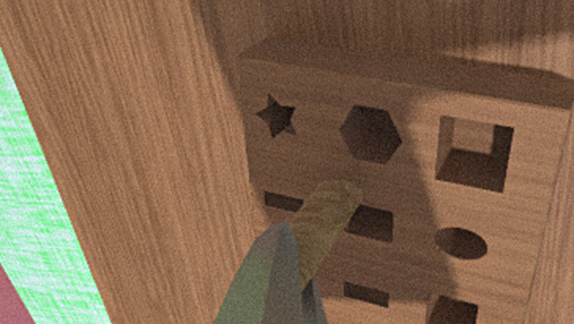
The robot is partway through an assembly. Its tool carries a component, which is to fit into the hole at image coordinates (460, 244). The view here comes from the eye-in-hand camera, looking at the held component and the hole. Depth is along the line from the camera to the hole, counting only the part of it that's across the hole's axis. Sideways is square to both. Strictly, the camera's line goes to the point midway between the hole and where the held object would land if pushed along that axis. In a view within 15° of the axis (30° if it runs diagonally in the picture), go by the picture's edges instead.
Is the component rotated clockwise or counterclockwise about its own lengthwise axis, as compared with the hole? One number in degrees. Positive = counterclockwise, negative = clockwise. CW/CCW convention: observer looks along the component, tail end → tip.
+18
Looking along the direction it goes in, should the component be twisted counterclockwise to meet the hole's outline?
No.
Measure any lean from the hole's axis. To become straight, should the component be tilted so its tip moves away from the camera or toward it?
It should be tilted so its tip moves away from the camera.
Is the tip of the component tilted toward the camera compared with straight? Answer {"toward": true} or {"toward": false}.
{"toward": true}
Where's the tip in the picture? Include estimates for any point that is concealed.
(338, 194)
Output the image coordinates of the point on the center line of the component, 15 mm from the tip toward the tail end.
(318, 223)
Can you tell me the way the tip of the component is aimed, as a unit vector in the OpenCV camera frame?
[0.39, -0.64, 0.67]
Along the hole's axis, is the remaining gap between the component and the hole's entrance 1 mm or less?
no
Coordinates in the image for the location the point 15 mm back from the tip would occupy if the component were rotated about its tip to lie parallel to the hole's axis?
(318, 219)
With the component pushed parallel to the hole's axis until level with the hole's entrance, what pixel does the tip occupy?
(347, 183)
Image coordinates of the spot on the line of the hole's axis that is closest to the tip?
(454, 256)
